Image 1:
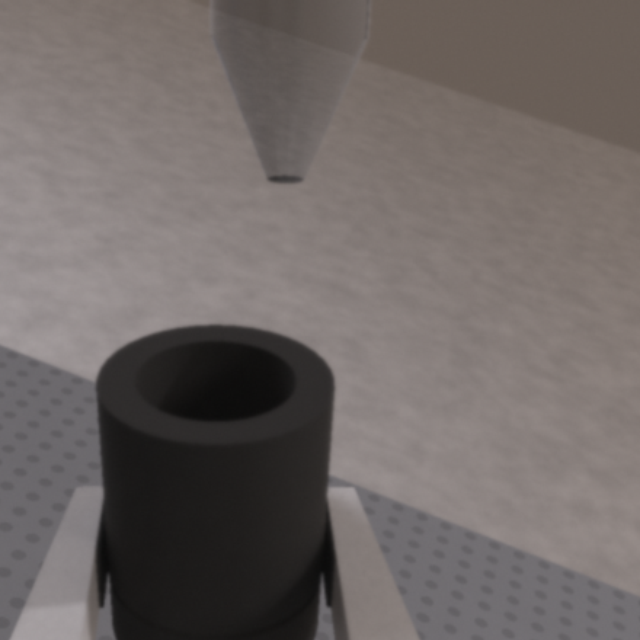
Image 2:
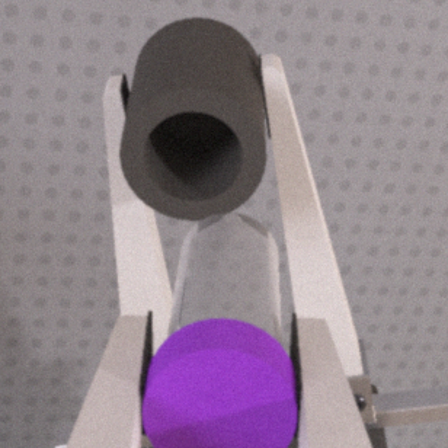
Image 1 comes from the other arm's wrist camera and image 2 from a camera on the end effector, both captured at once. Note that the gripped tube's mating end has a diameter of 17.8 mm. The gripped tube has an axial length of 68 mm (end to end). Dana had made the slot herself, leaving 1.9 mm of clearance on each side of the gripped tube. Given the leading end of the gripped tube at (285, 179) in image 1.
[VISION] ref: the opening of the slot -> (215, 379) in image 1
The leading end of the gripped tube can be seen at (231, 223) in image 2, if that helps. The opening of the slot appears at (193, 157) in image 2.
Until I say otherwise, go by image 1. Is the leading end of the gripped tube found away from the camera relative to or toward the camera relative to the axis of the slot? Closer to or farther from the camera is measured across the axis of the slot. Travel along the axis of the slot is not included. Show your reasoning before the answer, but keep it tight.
Image 1: tip at (285, 179), slot at (215, 379)
Image 2: tip at (231, 223), slot at (193, 157)
Let g be the gap along the axis, d the offset away from image 1's camera, and s the offset to the right in image 1
s ≈ 8.3 mm
In image 1 it looks 23.7 mm out along the axis: 0.87 g + 0.5 d - 0.02 s = 23.7
In image 2 it looks 12.2 mm out along the axis: 0.46 g - 0.87 d - 0.17 s = 12.2
Solving: g = 27.9 mm, d = -0.9 mm
=> Toward
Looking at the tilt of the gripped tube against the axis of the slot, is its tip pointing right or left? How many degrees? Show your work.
Tip at (285, 179)
10 mm back along its center line: (288, 91)
If it were straight, that would be at (289, 94)
The difference has a component of 0.6 px left
At about 8.77 px/mm, that's 0.6 / 8.77 = 0.1 mm
Its tail end leans asin(0.1 / 10) = 1° that way, so its tip points right
=> 1° right
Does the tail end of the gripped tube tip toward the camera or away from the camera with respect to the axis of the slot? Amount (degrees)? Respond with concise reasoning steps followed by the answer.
Tip at (285, 179)
10 mm back along its center line: (288, 91)
If it were straight, that would be at (289, 94)
The difference has a component of 3.4 px away from the camera
At about 2.44 px/mm, that's 3.4 / 2.44 = 1.4 mm
Its tail end leans asin(1.4 / 10) = 8° that way, so its tip points toward the camera
=> 8° away
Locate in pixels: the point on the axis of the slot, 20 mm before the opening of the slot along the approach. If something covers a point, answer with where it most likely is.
(216, 238)
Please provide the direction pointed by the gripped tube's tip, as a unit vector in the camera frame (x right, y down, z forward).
[-0.01, 0.91, 0.42]
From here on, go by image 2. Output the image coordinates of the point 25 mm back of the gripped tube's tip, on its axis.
(227, 279)
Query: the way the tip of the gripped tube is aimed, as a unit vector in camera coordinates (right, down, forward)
[0.03, -0.44, 0.90]
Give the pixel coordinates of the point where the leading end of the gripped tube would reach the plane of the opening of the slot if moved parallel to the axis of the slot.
(231, 157)
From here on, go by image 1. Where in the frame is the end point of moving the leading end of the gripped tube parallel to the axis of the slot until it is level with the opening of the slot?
(278, 383)
